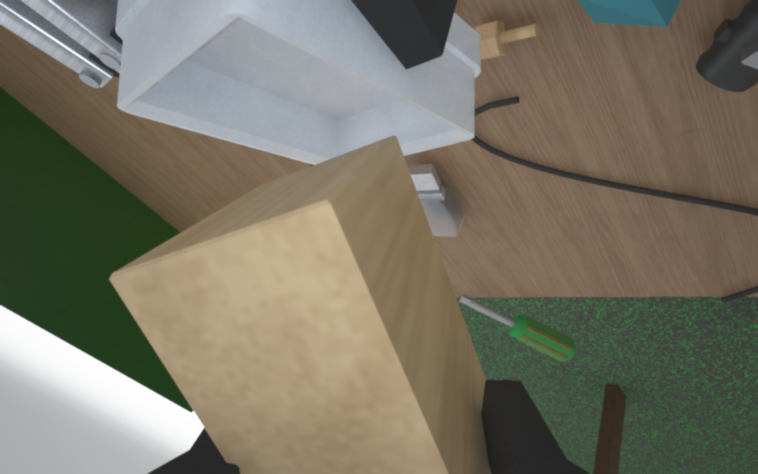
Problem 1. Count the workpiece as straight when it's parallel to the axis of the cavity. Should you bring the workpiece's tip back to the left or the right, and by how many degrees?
The right, 26.9°

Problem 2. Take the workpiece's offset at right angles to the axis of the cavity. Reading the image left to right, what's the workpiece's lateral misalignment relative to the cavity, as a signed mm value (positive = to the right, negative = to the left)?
-4.6 mm

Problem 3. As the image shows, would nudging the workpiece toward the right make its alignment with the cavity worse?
No

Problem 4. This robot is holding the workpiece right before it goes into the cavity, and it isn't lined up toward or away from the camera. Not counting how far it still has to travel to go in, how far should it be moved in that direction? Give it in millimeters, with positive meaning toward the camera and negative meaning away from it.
-12.3 mm

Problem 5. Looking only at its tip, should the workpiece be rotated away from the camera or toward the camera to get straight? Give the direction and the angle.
Away from the camera, 19.5°
